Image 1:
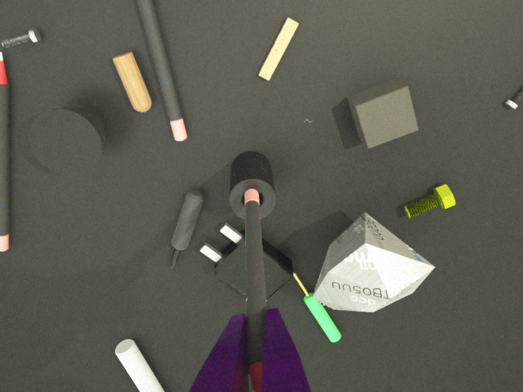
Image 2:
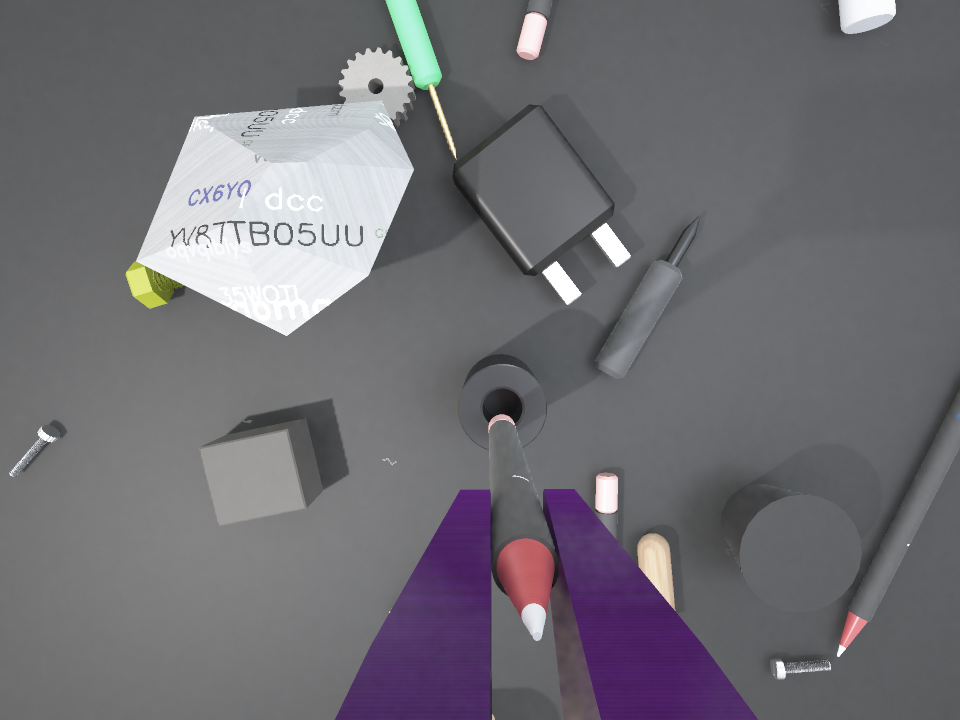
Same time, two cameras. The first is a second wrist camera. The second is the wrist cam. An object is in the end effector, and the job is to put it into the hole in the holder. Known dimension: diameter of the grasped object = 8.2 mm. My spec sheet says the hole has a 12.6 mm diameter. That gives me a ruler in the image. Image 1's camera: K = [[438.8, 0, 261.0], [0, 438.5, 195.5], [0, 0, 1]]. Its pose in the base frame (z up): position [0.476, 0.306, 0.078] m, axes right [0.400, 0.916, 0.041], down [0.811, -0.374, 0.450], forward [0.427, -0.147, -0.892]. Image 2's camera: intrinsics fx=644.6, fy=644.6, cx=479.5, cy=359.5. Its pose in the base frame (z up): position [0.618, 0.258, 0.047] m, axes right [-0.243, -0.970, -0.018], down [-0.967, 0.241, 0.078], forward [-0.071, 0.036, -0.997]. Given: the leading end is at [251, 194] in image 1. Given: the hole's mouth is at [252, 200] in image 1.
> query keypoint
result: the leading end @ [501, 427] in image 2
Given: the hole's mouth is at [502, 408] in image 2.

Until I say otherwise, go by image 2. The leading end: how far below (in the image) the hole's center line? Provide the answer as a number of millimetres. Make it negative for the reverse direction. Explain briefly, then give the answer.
Leading end at [501, 427], hole at [502, 408]
Gap along the axis ≈ 2.1 mm
Pushed straight in, it lands at [501, 425]
Its miss has a component of 17.2 px down in the image
Scale that way ≈ 3.16 px/mm
Offset = 17.2 / 3.16 = 5.4 mm
Answer: +5.4
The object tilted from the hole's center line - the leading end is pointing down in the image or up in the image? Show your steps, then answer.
Leading end at [501, 427]
50 mm back along its center line: [506, 456]
If it were straight, that would be at [505, 466]
The difference has a component of 9.2 px up in the image
At about 4.23 px/mm, that's 9.2 / 4.23 = 2.2 mm
Its rear end leans asin(2.2 / 50) = 3° that way, so its leading end points down in the image
Answer: down
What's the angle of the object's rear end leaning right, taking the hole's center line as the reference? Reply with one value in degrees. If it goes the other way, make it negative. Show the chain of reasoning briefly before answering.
Leading end at [501, 427]
50 mm back along its center line: [506, 456]
If it were straight, that would be at [505, 466]
The difference has a component of 1.7 px right
At about 4.3 px/mm, that's 1.7 / 4.3 = 0.4 mm
Its rear end leans asin(0.4 / 50) = 0° that way
Answer: 0
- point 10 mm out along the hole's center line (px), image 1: [253, 208]
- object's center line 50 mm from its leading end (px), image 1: [253, 244]
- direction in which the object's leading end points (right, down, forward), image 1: [-0.04, -0.49, 0.87]
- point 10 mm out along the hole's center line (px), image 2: [503, 413]
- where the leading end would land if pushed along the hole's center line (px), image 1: [251, 192]
